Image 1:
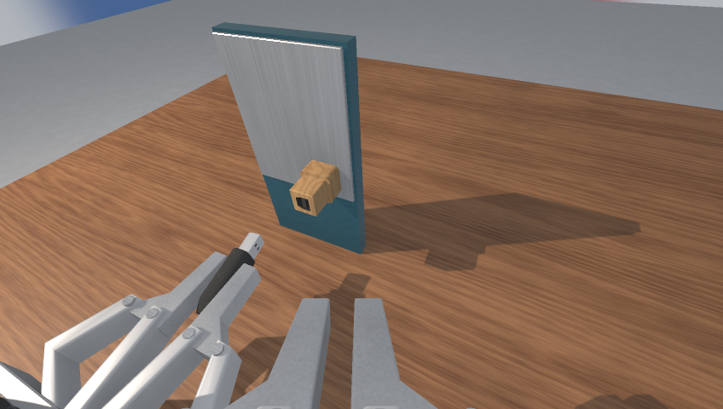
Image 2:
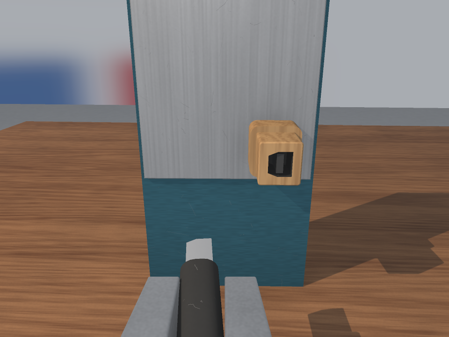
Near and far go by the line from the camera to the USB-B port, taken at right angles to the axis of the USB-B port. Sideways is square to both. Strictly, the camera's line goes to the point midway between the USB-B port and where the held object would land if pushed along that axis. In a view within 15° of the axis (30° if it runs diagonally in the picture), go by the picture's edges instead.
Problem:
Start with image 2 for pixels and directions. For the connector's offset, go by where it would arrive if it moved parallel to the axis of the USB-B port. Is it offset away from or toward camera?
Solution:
Away
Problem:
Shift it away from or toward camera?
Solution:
Toward
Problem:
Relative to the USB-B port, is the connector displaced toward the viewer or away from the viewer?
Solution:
Away from the viewer
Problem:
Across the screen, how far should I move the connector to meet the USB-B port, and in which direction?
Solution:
26.3 mm to the right
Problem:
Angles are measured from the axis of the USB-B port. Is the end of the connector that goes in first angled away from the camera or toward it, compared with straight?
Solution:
toward
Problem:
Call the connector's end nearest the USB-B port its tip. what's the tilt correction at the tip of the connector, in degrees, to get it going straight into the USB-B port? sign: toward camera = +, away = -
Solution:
-7°
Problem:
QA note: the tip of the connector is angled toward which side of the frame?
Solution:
Left
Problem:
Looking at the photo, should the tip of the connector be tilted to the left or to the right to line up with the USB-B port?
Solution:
To the right.
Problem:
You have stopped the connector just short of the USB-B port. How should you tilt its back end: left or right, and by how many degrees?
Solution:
Left, 5°
